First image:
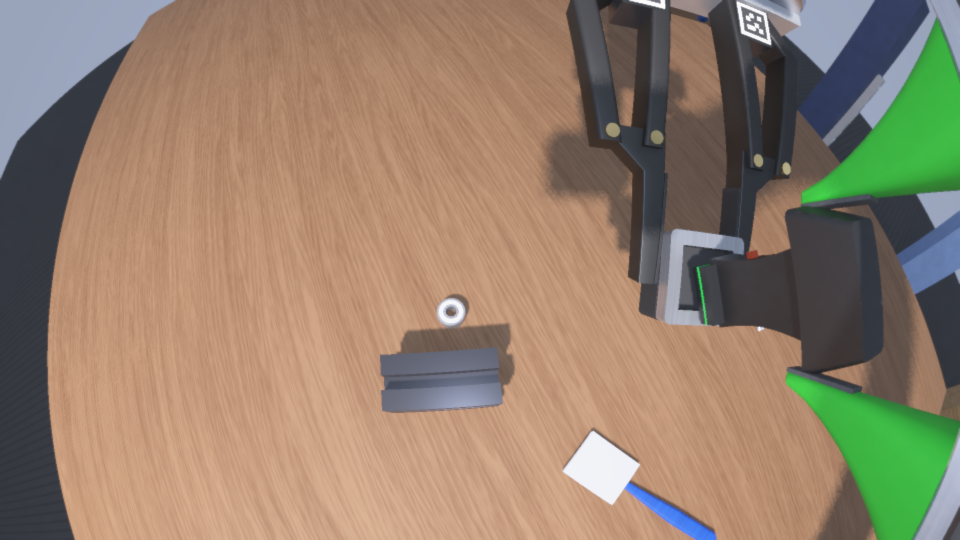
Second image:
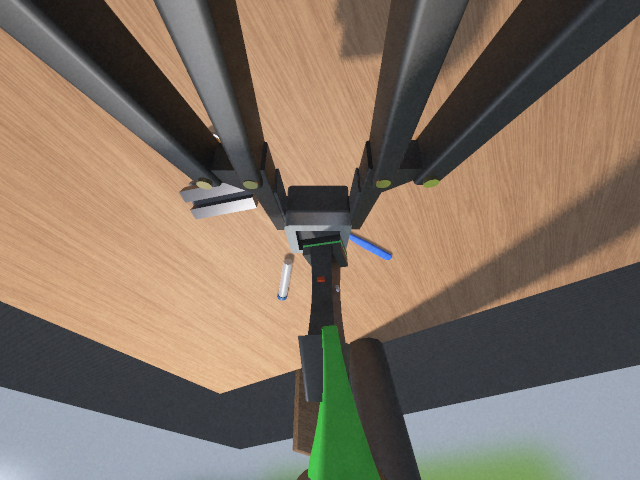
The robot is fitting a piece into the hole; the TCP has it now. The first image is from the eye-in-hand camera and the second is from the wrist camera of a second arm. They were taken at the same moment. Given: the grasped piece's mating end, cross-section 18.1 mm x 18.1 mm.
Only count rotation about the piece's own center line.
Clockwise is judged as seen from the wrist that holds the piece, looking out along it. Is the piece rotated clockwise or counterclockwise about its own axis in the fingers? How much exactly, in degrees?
counterclockwise, 15 degrees
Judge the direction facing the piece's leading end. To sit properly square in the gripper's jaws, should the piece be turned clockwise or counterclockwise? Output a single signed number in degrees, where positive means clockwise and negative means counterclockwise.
-15
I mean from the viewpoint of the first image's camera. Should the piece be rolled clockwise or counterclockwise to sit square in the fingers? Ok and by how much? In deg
clockwise, 15 degrees
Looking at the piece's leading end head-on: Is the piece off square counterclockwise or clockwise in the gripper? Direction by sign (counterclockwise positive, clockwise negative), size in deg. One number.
-15
